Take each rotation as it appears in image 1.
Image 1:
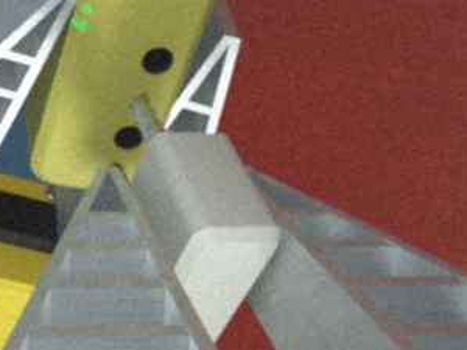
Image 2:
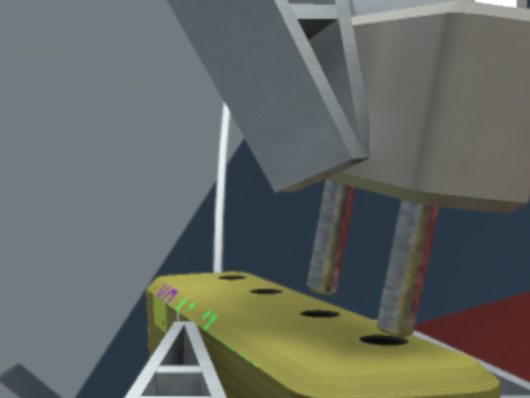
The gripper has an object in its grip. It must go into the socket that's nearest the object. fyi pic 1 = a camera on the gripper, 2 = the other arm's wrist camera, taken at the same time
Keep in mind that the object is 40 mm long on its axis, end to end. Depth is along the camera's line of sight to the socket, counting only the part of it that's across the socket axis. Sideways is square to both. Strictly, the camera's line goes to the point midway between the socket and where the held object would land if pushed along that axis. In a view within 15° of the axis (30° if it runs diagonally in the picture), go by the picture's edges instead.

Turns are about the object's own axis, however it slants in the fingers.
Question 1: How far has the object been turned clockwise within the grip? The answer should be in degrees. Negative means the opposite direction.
10.0
